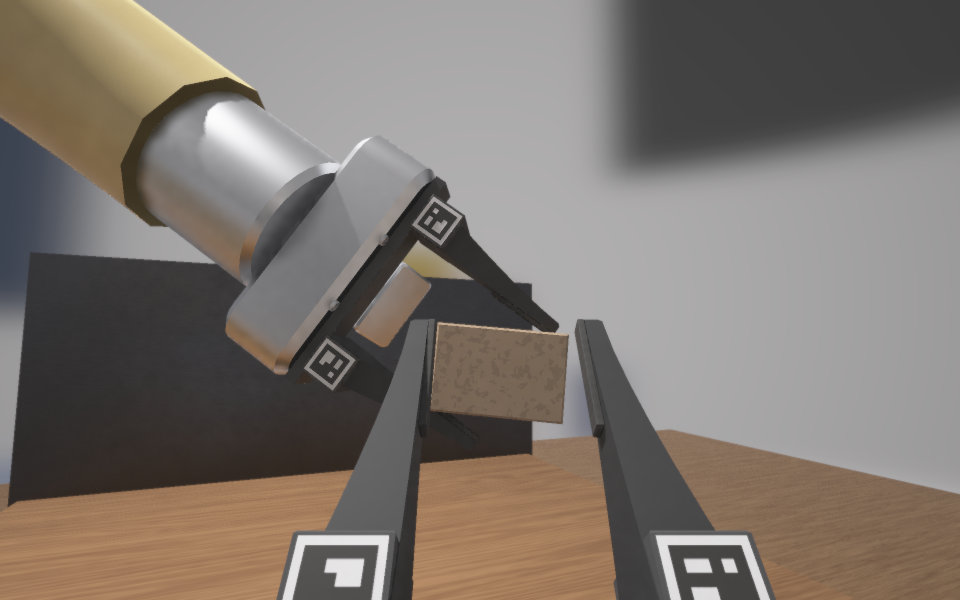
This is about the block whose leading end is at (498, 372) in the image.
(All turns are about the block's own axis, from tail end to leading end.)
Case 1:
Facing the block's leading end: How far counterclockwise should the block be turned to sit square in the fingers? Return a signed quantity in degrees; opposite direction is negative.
-30.7

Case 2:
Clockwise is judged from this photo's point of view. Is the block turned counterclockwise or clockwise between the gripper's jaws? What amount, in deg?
30.7° counterclockwise

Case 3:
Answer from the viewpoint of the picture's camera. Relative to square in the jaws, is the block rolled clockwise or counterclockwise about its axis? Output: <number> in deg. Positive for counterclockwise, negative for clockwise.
30.7

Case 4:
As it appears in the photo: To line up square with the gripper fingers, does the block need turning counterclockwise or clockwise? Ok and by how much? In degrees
30.7° clockwise
